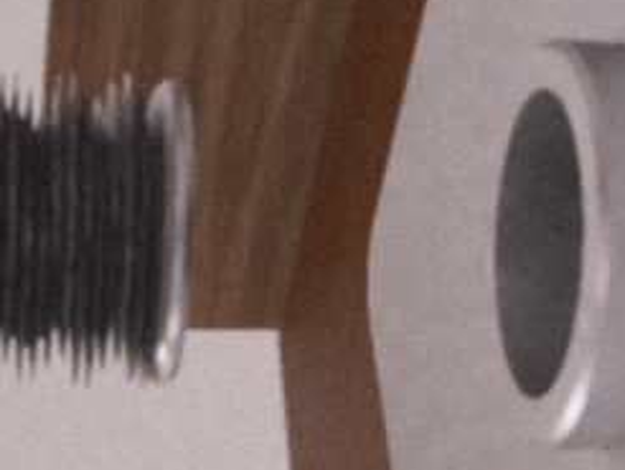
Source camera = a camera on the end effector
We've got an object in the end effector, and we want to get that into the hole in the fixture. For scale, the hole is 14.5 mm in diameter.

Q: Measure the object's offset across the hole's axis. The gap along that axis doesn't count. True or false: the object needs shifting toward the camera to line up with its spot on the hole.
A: True
